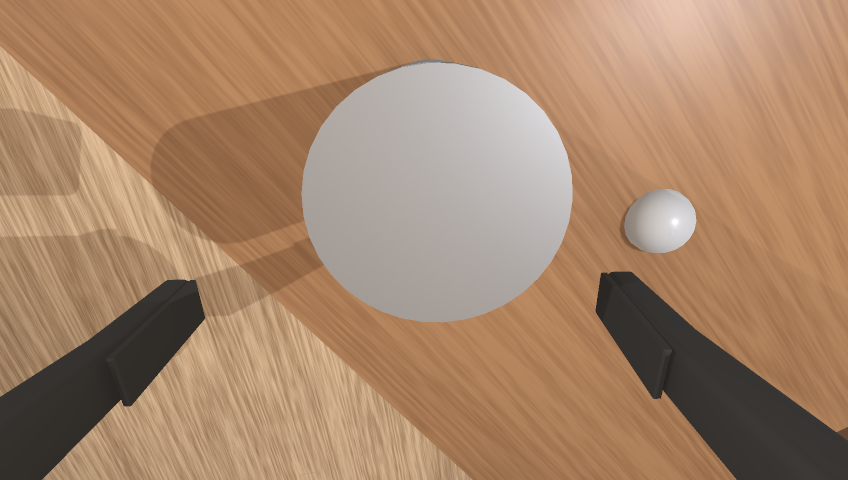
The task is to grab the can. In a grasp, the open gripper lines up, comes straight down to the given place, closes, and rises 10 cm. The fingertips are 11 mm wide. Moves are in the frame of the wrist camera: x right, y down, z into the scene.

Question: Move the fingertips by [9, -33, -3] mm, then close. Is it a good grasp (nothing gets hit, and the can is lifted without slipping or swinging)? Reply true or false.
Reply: true
